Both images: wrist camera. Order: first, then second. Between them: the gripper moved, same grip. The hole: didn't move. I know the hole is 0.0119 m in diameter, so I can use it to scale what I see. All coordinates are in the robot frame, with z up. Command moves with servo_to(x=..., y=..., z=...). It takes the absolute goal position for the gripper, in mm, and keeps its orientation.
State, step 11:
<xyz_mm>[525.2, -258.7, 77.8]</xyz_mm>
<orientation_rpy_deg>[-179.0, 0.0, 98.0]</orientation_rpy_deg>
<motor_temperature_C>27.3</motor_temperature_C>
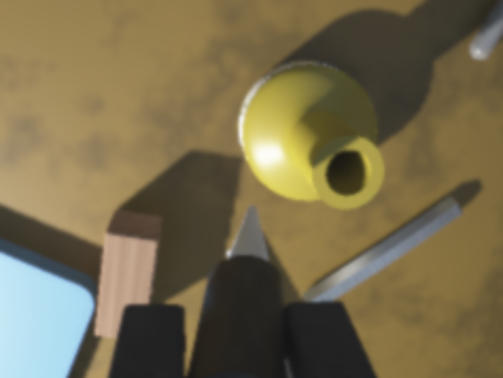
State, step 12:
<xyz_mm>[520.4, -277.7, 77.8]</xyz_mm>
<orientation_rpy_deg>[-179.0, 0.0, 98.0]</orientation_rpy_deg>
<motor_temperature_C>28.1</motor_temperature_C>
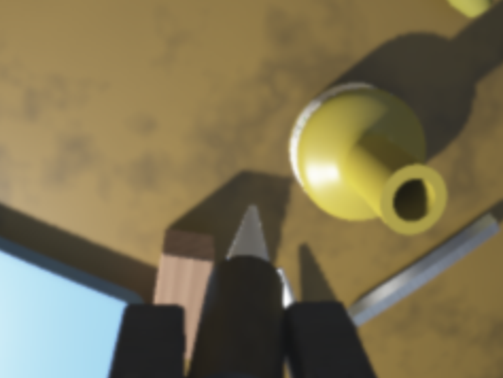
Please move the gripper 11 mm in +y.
servo_to(x=520.4, y=-266.7, z=77.8)

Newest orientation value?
[-179.0, 0.0, 98.0]
